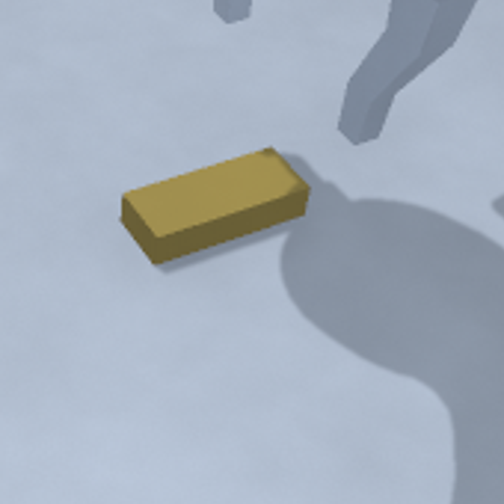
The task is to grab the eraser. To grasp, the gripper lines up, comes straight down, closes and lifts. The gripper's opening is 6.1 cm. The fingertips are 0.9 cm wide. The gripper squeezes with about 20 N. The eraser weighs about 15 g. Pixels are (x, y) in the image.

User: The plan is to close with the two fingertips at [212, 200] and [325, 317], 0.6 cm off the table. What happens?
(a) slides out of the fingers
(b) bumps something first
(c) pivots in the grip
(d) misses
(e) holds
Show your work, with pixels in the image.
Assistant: Way in: a finger hits the eraser at [225, 181].
Answer: b
